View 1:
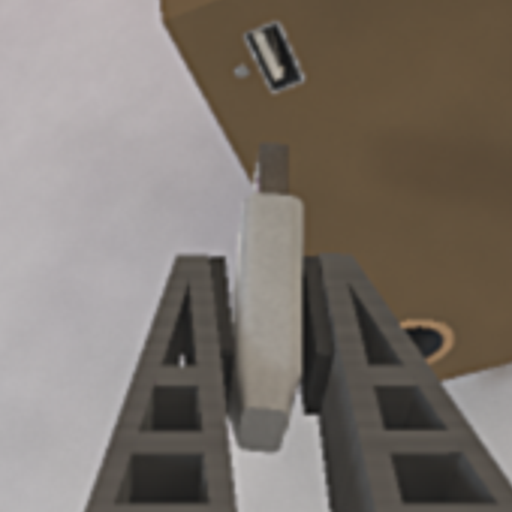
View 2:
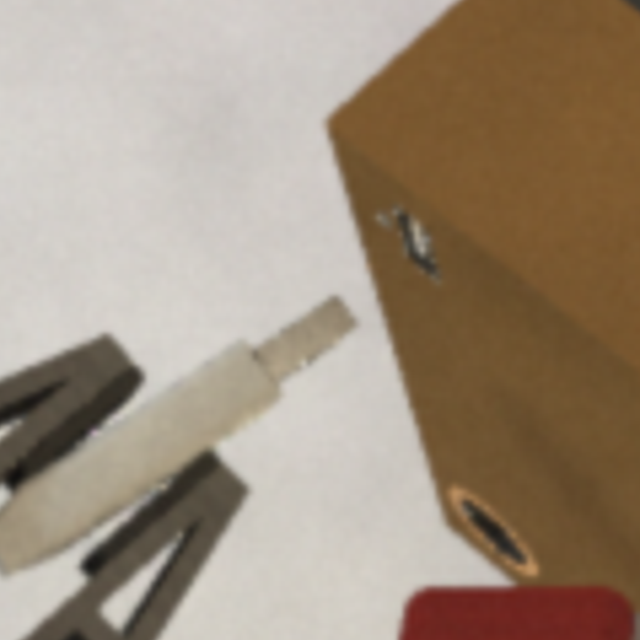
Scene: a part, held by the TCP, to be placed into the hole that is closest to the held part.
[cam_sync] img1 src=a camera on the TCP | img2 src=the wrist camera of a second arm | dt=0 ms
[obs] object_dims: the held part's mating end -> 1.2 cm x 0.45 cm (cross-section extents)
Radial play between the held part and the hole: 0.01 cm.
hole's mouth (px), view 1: (274, 58)
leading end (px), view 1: (270, 171)
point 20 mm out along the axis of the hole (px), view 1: (293, 155)
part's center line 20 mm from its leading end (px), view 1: (267, 268)
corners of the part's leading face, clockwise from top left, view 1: (259, 141), (289, 143), (280, 200), (251, 197)
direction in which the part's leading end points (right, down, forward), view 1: [0.12, -0.76, 0.63]
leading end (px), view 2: (338, 318)
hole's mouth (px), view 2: (417, 244)
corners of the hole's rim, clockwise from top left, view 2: (395, 206), (426, 230), (439, 281), (410, 258)
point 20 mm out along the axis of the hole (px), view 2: (291, 363)
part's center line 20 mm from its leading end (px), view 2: (197, 414)
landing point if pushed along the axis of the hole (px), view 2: (393, 266)
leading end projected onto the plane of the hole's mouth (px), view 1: (262, 128)

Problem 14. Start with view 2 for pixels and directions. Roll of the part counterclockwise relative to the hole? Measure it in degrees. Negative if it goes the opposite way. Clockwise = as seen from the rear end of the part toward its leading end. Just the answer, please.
-25

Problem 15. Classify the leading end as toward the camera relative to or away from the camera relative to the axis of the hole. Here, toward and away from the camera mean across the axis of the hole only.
away

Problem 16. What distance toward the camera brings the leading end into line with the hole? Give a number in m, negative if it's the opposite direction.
0.014

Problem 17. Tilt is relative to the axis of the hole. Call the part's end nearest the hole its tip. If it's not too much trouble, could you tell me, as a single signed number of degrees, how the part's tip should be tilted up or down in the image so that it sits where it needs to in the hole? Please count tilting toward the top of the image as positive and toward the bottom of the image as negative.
+9°

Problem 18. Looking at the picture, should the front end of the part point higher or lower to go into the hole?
higher
